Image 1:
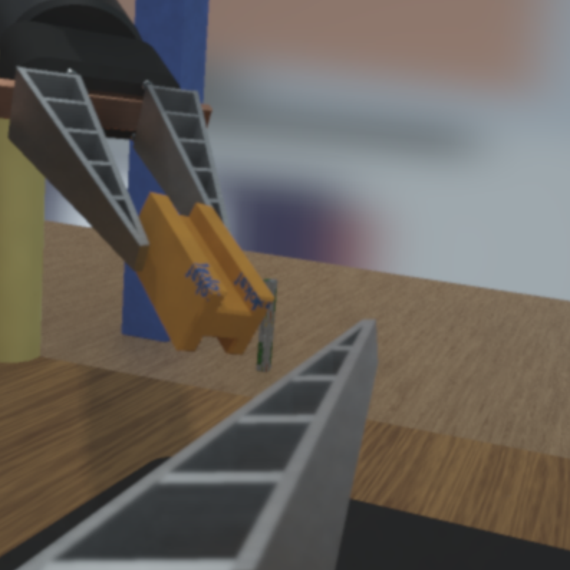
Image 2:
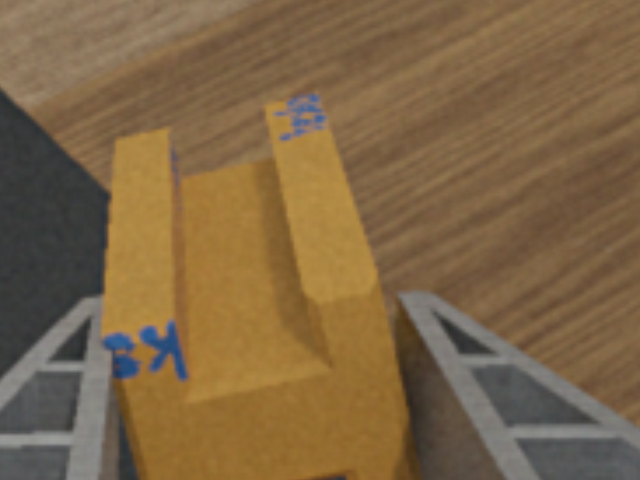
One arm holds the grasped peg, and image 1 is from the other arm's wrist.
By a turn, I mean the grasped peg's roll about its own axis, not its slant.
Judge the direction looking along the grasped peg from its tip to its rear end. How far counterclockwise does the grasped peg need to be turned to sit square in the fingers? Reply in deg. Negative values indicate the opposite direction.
+13
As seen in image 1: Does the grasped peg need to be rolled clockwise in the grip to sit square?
no
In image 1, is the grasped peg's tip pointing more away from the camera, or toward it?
toward
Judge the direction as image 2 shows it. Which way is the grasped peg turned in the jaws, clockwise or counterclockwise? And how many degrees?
counterclockwise, 13°
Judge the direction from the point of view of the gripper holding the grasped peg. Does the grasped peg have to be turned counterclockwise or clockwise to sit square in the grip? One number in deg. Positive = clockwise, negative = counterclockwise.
+13
